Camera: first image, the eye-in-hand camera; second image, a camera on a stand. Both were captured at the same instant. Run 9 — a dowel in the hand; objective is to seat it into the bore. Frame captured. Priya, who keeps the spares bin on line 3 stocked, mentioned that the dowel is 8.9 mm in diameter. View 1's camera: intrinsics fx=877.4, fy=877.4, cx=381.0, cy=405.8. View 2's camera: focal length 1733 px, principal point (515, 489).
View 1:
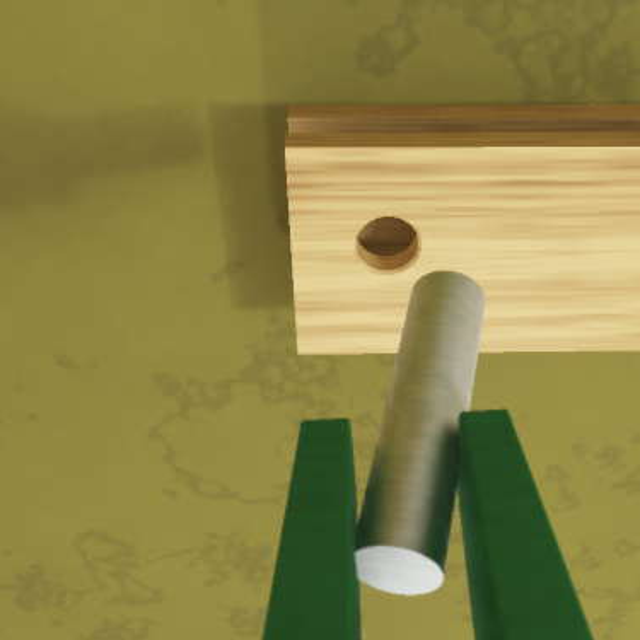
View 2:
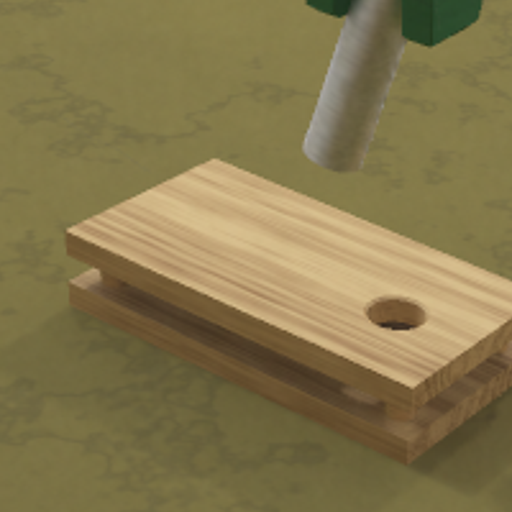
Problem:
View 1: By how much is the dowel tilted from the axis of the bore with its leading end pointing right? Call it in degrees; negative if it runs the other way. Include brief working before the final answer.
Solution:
Leading end at (448, 298)
30 mm back along its center line: (407, 510)
If it were straight, that would be at (478, 484)
The difference has a component of 73.0 px left
At about 10.43 px/mm, that's 73.0 / 10.43 = 7.0 mm
Its tail end leans asin(7.0 / 30) = 13° that way, so its leading end points right
Answer: 13

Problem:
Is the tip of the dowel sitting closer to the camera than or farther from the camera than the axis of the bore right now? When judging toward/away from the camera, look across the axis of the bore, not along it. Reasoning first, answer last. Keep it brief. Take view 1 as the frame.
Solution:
View 1: leading end at (448, 298), bore at (387, 246)
View 2: leading end at (332, 156), bore at (396, 312)
Let g be the gap along the axis, d the offset away from view 1's camera, and s the offset to the right in view 1
s ≈ 7.2 mm
In view 1 it looks 6.7 mm out along the axis: 0.53 g + 0.85 d - 0.04 s = 6.7
In view 2 it looks 21.7 mm out along the axis: 0.86 g + 0.46 d + 0.23 s = 21.7
Solving: g = 28.4 mm, d = -9.5 mm
Answer: Closer

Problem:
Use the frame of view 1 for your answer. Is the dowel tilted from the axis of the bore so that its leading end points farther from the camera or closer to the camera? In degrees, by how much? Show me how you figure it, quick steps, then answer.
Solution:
If it were straight, the dowel would be seen about 36° from end-on
It's seen about 44° from end-on
Its tail end leans 44 - 36 = 8° farther from the camera, so its leading end points closer to the camera
Answer: Closer, 8°
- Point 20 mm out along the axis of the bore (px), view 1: (393, 326)
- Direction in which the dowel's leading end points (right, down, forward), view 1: [0.18, -0.77, 0.62]
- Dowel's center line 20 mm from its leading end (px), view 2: (375, 31)
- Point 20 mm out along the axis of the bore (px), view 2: (404, 198)
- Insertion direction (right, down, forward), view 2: [-0.10, 0.80, 0.59]
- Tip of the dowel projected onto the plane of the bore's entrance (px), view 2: (325, 325)
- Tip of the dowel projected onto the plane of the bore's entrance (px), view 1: (429, 182)

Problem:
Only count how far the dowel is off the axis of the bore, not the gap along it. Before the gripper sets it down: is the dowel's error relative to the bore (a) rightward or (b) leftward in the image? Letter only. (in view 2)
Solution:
b
